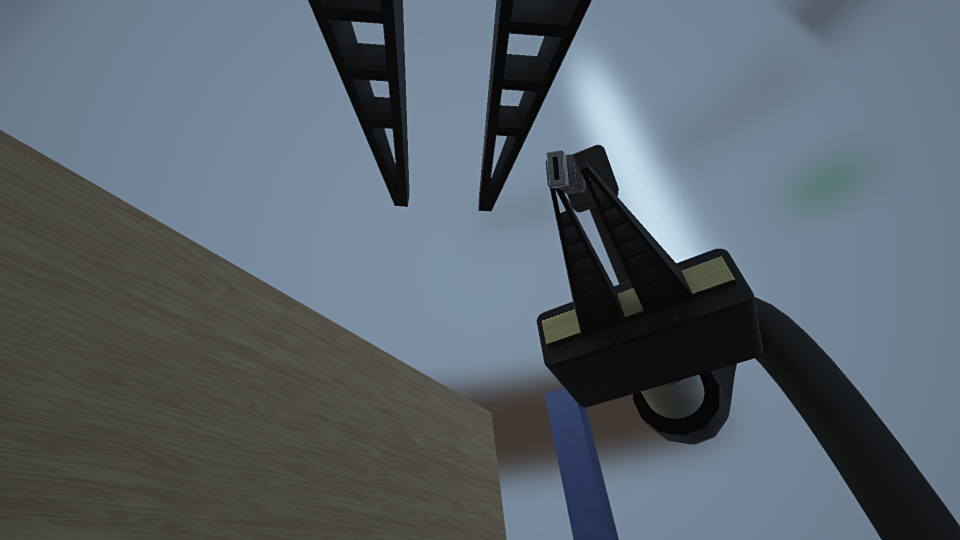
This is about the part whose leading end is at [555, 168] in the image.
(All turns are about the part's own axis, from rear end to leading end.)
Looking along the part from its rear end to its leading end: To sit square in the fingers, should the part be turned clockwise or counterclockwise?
Clockwise

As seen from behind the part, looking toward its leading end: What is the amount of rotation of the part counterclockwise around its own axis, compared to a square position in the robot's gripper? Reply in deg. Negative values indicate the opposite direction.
17

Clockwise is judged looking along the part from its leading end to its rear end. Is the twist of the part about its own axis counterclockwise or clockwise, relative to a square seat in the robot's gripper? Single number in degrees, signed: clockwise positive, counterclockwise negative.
17
